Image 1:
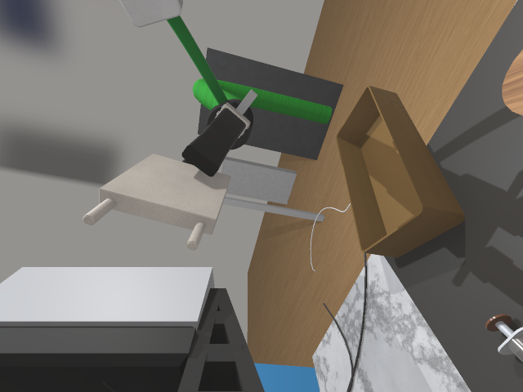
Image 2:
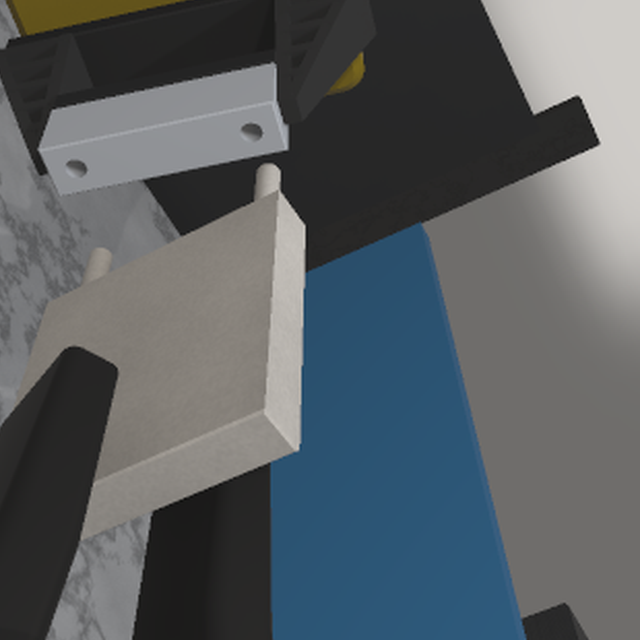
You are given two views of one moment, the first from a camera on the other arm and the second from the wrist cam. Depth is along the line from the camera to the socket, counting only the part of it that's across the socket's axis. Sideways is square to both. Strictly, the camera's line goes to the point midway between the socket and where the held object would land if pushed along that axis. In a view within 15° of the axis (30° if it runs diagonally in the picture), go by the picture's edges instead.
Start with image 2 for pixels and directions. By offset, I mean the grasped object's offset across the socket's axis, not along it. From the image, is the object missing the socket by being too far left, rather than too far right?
No
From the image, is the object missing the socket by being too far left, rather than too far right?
No
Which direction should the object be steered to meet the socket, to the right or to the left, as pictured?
It should be steered to the left.
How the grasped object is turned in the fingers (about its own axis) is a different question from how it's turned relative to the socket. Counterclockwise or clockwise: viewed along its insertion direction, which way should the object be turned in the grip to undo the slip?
It should be turned counterclockwise in the grip.
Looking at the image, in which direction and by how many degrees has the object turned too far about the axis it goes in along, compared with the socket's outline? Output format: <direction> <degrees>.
counterclockwise 17
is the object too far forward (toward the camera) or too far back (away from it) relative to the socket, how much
too far forward, 2.8 mm
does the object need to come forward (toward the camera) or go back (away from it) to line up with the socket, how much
back, 2.8 mm
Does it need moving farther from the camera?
Yes.
